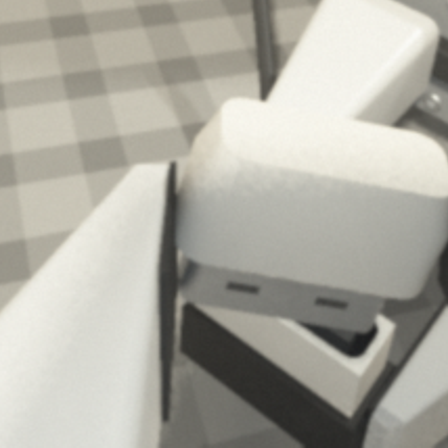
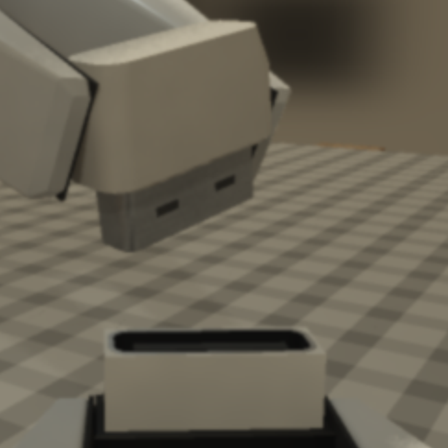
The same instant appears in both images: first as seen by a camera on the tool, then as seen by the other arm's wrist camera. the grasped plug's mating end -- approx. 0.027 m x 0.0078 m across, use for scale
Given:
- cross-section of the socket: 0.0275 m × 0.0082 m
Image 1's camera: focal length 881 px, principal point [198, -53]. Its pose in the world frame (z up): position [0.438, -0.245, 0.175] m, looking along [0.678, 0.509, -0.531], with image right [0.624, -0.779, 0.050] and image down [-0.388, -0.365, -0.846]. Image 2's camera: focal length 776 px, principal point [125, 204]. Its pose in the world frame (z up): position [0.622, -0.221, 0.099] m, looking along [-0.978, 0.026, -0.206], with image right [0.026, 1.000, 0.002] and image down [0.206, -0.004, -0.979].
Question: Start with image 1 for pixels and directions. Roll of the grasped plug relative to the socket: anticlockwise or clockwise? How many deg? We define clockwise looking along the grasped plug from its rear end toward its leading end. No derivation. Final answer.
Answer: 37.7° anticlockwise
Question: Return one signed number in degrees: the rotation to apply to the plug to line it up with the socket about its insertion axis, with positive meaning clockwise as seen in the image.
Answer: 37.7
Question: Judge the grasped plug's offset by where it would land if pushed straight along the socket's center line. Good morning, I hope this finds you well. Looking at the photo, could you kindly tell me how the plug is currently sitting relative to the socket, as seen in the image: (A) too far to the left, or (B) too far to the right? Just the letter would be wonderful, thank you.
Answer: A
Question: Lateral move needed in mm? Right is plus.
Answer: 2.5 mm
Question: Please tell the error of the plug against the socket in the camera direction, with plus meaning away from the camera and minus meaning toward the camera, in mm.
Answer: -12.1 mm
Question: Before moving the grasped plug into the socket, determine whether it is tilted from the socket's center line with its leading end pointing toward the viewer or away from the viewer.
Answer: toward
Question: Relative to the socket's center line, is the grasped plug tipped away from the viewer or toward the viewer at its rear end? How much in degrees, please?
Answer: 6.7° away
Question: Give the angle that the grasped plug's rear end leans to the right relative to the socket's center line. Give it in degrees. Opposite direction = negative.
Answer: +10.5
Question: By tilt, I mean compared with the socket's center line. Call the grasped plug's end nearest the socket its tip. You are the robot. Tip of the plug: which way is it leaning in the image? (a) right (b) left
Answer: b
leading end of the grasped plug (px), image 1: [274, 294]
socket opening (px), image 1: [293, 293]
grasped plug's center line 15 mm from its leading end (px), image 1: [308, 216]
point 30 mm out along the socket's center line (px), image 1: [314, 156]
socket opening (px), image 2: [210, 340]
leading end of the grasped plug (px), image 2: [181, 217]
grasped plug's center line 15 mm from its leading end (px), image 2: [173, 123]
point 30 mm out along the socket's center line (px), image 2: [215, 128]
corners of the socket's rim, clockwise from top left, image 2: [112, 331], [299, 329], [315, 350], [113, 353]
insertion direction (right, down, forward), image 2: [0.00, 0.98, 0.19]
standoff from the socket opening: 15.2 mm
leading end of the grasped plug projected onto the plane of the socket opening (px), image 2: [179, 313]
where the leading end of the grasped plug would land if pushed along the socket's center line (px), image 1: [265, 360]
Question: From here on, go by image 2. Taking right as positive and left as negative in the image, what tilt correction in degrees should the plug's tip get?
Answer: -5.1°
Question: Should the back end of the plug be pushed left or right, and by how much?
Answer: Right, 5.1°
